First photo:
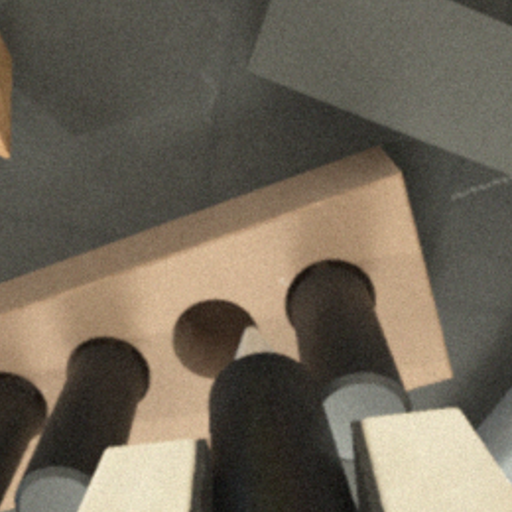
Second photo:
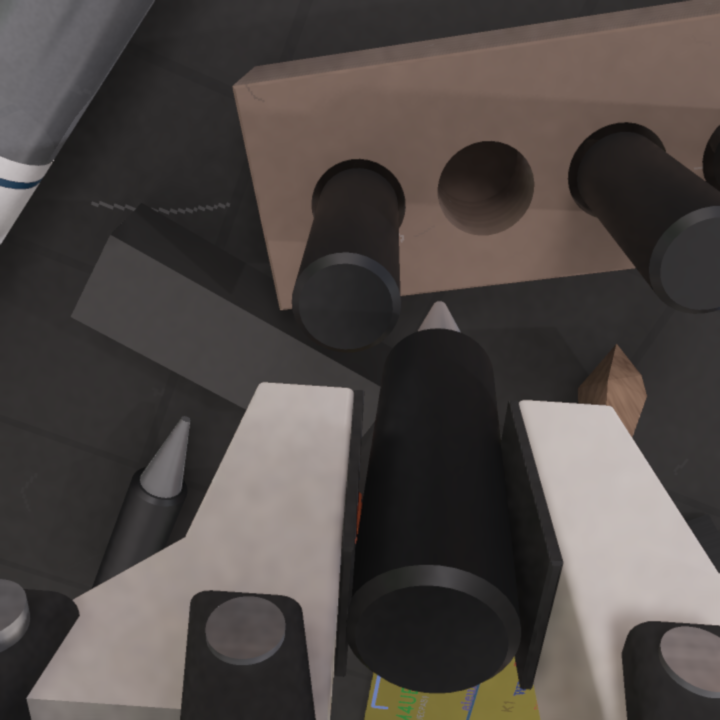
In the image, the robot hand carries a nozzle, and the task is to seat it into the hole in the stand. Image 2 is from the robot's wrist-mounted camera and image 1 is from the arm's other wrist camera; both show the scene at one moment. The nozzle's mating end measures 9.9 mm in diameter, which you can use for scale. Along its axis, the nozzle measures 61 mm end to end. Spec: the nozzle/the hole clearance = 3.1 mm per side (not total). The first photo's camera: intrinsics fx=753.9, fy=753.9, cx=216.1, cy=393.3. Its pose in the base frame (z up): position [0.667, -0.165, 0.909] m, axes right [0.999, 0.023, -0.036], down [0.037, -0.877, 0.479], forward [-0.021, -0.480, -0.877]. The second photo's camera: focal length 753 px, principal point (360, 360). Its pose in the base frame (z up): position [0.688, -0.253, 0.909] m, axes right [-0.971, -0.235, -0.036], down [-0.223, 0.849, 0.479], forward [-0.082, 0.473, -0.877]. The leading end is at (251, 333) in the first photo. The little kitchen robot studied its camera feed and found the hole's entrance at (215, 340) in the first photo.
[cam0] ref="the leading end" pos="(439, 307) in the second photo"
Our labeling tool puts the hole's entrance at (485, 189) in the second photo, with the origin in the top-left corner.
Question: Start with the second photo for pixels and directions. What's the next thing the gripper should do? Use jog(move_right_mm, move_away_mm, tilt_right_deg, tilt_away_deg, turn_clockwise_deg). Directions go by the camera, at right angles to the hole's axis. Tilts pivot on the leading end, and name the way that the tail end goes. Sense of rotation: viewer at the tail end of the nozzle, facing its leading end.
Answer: jog(11.2, -7.7, 4, 1, 0)
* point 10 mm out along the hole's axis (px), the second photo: (492, 207)
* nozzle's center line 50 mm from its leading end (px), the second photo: (433, 541)
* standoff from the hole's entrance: 0.024 m
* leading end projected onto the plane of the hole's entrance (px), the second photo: (431, 249)
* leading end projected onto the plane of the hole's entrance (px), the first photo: (250, 276)
